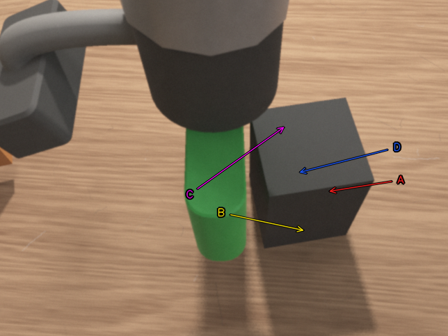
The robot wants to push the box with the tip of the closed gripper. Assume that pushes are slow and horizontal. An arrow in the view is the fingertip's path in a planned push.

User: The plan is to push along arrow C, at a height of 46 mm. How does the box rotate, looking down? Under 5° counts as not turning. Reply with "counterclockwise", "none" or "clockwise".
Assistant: clockwise
